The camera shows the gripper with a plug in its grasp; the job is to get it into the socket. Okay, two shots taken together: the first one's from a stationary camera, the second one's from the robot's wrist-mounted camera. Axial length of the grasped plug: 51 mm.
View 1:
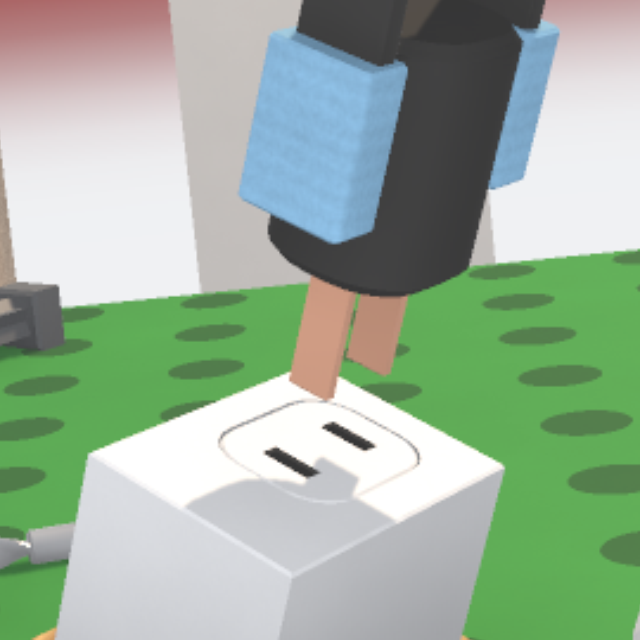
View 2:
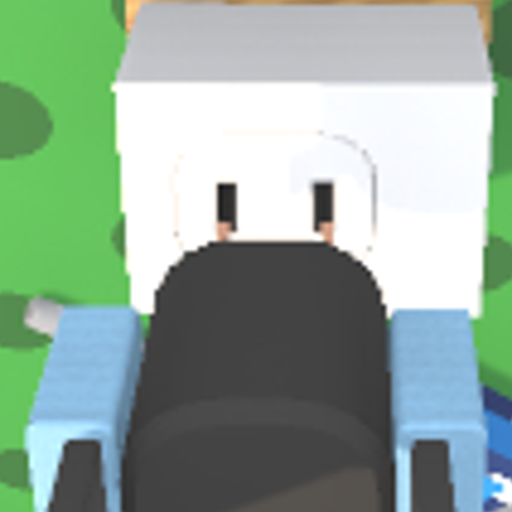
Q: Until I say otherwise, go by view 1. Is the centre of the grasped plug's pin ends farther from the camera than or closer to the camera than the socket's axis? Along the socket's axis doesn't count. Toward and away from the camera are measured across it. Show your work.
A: View 1: tip at (339, 379), socket at (320, 449)
View 2: tip at (276, 244), socket at (274, 208)
Let g be the gap along the axis, d the offset away from view 1's camera, and s the offset to the right in view 1
s ≈ 0.5 mm
In view 1 it looks 9.4 mm out along the axis: 0.88 g + 0.47 d = 9.4
In view 2 it looks 0.5 mm across the axis (right is positive): -0.8 d - 0.6 s = 0.5
Solving: g = 11.2 mm, d = -1.0 mm
So: Closer
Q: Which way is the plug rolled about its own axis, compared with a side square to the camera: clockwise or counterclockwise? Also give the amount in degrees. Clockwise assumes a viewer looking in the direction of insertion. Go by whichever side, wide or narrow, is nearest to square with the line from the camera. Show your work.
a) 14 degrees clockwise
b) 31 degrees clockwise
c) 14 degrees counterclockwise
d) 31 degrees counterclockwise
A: Across its tip, its midline runs from (321, 369) to (358, 389)
Square to the camera, that would run from (316, 373) to (363, 384)
So it's rolled about 31° clockwise
So: b
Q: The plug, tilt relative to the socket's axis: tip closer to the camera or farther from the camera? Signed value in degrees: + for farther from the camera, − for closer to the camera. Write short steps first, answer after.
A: Tip at (339, 379)
50 mm back along its center line: (419, 21)
If it were straight, that would be at (419, 21)
The difference has a component of 0.0 px farther from the camera
At about 2.32 px/mm, that's 0.0 / 2.32 = 0.0 mm
Its rear end leans asin(0.0 / 50) = 0° that way
So: 0
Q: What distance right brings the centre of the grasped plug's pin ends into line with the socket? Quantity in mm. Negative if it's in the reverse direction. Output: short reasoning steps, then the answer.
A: Tip at (339, 379), socket at (320, 449)
Gap along the axis ≈ 11.2 mm
Pushed straight in, it lands at (323, 453)
Its miss has a component of 3.5 px right
Scale that way ≈ 7.53 px/mm
Offset = 3.5 / 7.53 = 0.5 mm
So: -0.5
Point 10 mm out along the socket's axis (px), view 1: (335, 383)
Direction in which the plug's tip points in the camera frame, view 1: [-0.18, 0.92, 0.34]
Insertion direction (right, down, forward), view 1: [-0.18, 0.92, 0.34]
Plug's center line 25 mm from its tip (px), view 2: (268, 356)
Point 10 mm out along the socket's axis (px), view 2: (271, 245)
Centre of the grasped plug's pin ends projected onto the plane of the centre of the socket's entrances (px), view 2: (279, 201)
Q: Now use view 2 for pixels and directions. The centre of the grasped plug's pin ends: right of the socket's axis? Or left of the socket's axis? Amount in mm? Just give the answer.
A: 0.5 mm right
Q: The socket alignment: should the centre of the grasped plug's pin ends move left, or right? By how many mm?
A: 0.5 mm left
